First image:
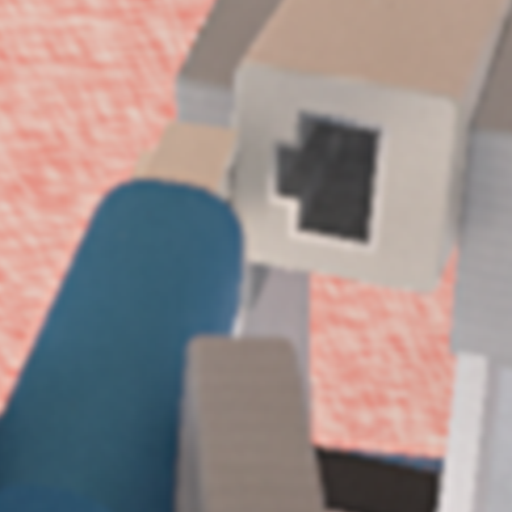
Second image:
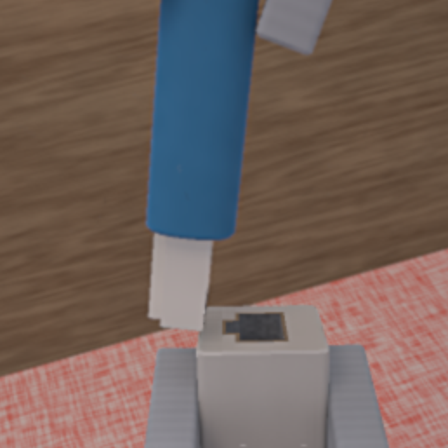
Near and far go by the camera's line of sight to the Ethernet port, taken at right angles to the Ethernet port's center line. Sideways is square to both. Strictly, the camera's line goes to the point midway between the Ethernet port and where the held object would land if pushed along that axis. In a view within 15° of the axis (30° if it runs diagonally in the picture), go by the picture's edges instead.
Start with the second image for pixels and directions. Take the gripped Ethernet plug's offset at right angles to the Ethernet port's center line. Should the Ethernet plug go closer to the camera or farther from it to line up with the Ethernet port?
Farther
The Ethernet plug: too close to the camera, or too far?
Too close
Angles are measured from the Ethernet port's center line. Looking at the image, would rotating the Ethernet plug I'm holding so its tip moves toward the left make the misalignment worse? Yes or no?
Yes
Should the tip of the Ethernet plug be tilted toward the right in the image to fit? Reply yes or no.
yes
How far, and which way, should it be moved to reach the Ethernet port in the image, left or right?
12.4 mm right
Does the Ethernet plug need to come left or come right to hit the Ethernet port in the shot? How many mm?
Right, 12.4 mm
